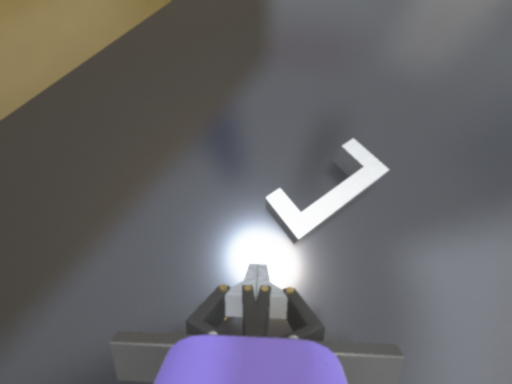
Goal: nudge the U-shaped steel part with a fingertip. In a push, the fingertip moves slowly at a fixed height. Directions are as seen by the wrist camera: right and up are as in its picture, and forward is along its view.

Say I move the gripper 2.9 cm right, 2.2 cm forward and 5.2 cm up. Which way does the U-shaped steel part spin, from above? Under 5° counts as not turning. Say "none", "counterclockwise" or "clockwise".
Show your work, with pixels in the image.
The push goes from (257, 272) to (291, 202).
In the image, it goes mostly up.
The center of mass is at (329, 194).
The push's line passes left of the center of mass.
Pushing up, left of the center of mass, turns it clockwise.
Answer: clockwise

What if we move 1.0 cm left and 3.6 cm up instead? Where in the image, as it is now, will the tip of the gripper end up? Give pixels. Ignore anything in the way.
(245, 224)
